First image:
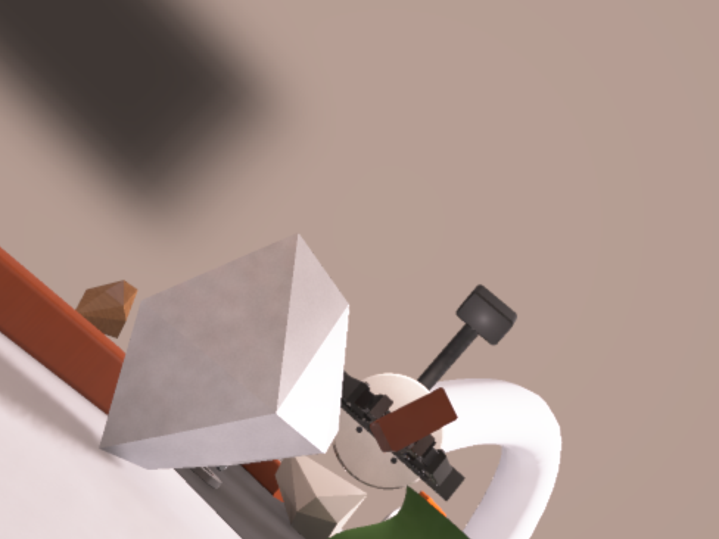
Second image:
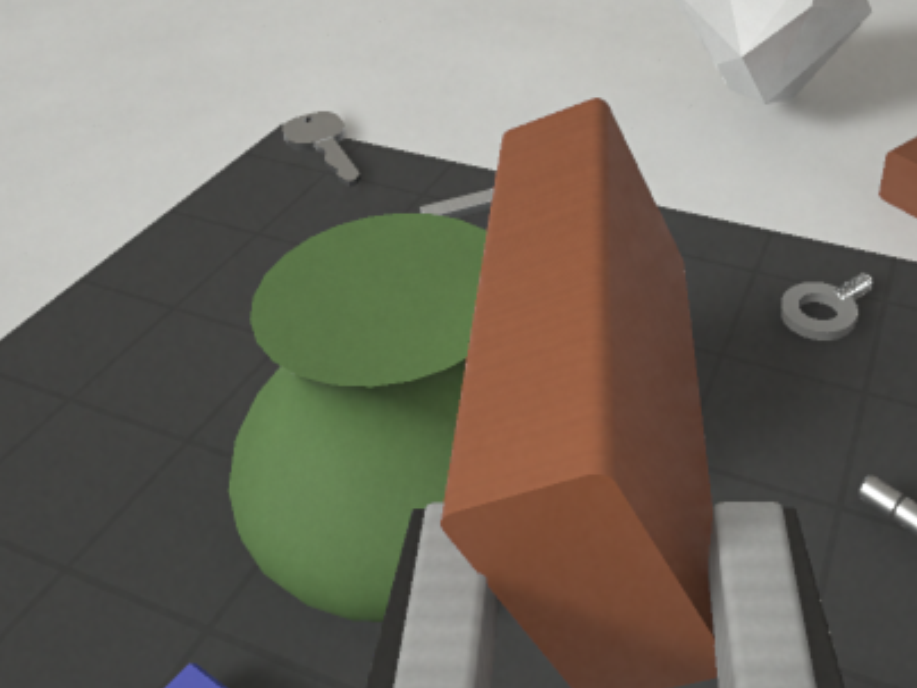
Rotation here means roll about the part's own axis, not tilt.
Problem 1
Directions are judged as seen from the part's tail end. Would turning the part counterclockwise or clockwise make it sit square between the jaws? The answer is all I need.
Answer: clockwise
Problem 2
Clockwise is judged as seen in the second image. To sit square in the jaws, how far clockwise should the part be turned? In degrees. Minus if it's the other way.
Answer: 23
